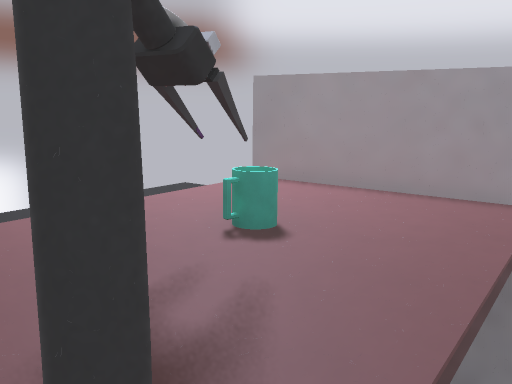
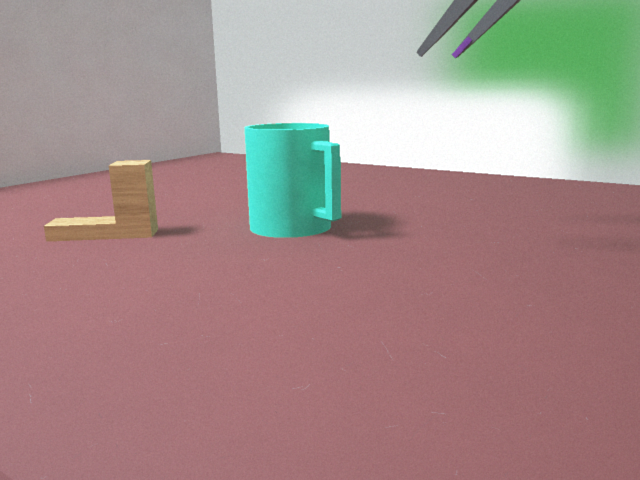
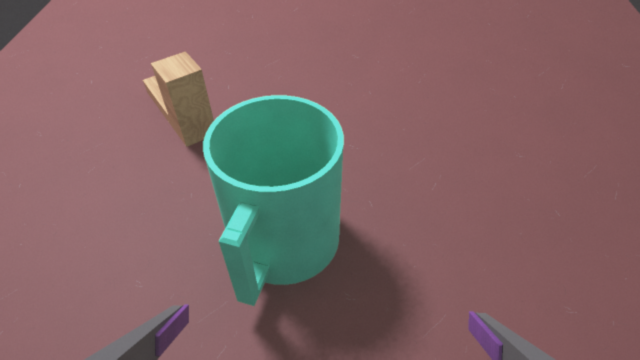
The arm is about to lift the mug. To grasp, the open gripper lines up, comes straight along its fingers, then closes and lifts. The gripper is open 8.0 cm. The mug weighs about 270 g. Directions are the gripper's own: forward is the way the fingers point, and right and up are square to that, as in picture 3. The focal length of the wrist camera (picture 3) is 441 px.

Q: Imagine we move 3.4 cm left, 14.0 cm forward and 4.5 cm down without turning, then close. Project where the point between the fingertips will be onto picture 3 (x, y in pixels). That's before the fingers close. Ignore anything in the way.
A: (273, 303)

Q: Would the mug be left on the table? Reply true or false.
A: true

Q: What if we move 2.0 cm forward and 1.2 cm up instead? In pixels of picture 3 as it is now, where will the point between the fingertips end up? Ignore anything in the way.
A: (328, 257)

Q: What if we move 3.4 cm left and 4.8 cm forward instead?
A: (243, 270)

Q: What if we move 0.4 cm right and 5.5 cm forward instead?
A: (339, 267)

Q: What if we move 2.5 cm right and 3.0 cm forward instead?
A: (399, 287)
